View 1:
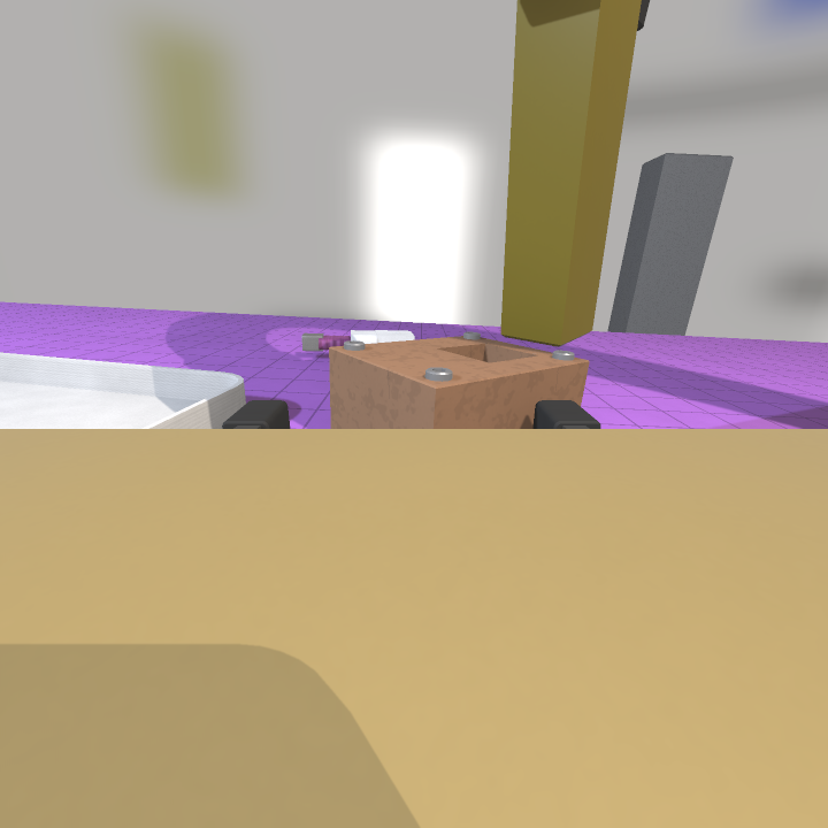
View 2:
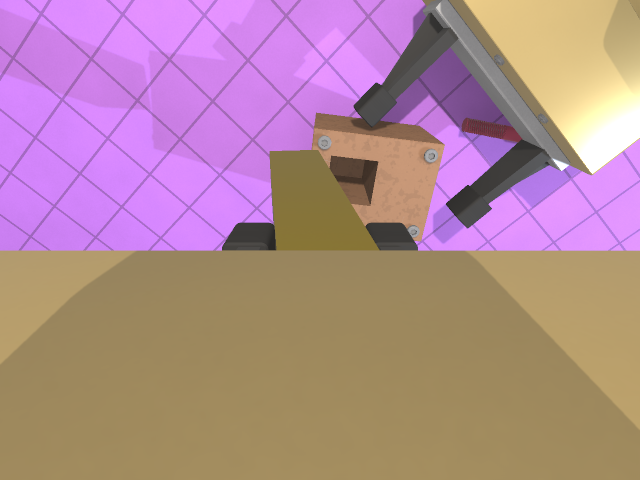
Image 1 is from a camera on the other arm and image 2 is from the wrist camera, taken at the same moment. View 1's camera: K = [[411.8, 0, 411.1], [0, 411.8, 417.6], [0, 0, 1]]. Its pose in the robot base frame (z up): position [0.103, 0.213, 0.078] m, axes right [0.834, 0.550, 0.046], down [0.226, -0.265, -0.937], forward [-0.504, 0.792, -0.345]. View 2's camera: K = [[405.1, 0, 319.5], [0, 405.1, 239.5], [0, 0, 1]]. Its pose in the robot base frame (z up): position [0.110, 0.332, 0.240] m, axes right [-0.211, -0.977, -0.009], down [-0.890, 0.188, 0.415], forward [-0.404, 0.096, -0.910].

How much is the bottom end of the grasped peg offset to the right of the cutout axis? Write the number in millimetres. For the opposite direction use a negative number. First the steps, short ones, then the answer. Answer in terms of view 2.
Tip at (294, 173), cutout at (351, 181)
Gap along the axis ≈ 3.8 mm
Pushed straight in, it lands at (294, 171)
Its miss has a component of 56.5 px to the left
Scale that way ≈ 2.13 px/mm
Offset = 56.5 / 2.13 = 26.5 mm
Answer: -26.5
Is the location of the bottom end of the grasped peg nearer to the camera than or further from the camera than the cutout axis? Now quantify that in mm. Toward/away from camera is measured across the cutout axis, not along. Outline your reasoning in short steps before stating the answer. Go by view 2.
View 2: tip at (294, 173), cutout at (351, 181)
View 1: tip at (546, 335), cutout at (487, 352)
Let g be the gap along the axis, d the offset away from view 2's camera, and s the offset to the right in view 2
s ≈ -26.5 mm
In view 2 it looks -9.3 mm out along the axis: 0.29 g + 0.93 d + 0.23 s = -9.3
In view 1 it looks 7.2 mm out along the axis: 0.98 g + 0.1 d - 0.15 s = 7.2
Solving: g = 3.8 mm, d = -4.6 mm
Answer: nearer, 4.6 mm
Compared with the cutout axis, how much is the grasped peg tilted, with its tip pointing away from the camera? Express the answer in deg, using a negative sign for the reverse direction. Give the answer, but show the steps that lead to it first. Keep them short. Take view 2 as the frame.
If it were straight, the grasped peg would be seen about 16° from end-on
It's seen about 15° from end-on
Its tail end leans 16 - 15 = 1° nearer to the camera, so its tip points further from the camera
Answer: +1
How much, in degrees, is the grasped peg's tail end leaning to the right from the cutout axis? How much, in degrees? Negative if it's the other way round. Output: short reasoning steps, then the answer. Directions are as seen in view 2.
Tip at (294, 173)
50 mm back along its center line: (304, 210)
If it were straight, that would be at (284, 212)
The difference has a component of 19.8 px to the right
At about 2.88 px/mm, that's 19.8 / 2.88 = 6.9 mm
Its tail end leans asin(6.9 / 50) = 8° that way, so its tip points to the left
Answer: +8
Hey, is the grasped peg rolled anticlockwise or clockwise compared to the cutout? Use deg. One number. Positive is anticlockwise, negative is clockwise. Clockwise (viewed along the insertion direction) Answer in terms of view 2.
+7
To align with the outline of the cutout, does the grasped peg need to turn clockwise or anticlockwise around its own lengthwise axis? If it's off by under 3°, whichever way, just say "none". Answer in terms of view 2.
clockwise
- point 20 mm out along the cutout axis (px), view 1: (494, 283)
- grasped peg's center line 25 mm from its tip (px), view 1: (553, 256)
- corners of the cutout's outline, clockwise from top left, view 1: (436, 348), (485, 343), (539, 355), (489, 362)
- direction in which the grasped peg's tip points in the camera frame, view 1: [0.05, 0.90, 0.44]
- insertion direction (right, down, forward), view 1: [-0.05, 0.94, 0.35]
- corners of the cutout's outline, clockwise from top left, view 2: (331, 155), (378, 161), (370, 206), (325, 200)
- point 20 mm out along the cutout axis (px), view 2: (354, 194)
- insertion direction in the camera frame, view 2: [0.01, -0.42, 0.91]
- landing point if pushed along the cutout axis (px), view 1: (544, 346)
